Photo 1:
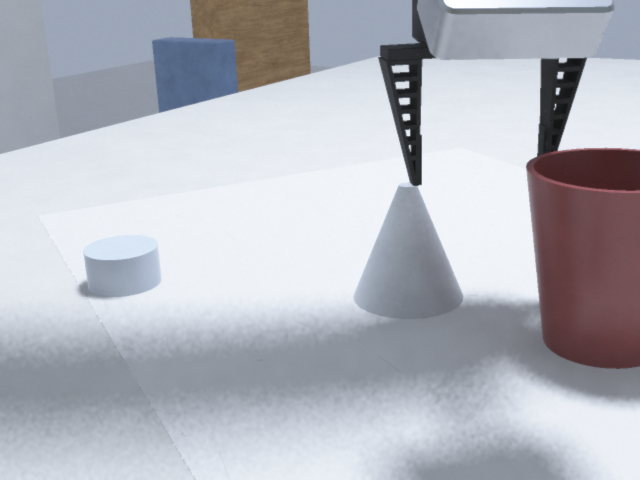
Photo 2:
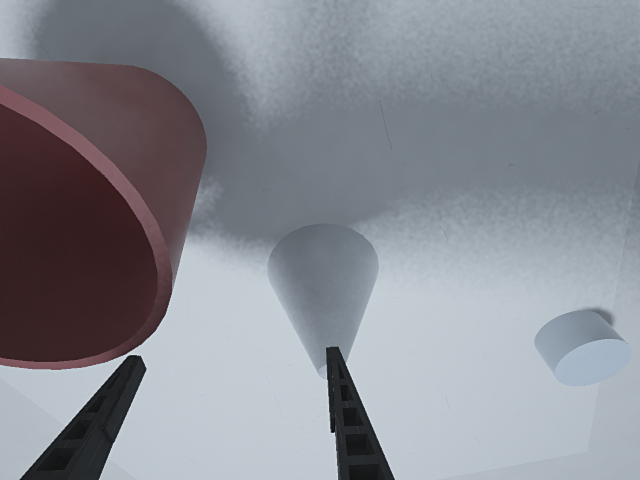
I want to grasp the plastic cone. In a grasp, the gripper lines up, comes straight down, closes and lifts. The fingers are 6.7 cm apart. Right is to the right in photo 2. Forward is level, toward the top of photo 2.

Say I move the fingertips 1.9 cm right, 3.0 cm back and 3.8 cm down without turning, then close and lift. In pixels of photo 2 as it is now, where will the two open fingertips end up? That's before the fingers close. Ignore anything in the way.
(226, 337) and (358, 332)

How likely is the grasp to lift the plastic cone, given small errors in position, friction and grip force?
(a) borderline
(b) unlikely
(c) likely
b

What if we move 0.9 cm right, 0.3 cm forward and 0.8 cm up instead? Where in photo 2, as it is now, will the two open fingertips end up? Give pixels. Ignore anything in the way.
(158, 375) and (351, 366)

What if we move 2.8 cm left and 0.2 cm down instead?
(70, 359) and (251, 351)

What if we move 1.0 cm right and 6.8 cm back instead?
(203, 454) and (345, 447)

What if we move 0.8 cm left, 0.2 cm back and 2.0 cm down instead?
(145, 325) and (305, 318)

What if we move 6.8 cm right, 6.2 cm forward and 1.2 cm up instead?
(335, 231) and (600, 221)

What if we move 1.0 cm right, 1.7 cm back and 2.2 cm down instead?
(195, 344) and (344, 337)

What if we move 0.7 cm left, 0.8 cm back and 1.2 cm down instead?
(144, 350) and (308, 343)
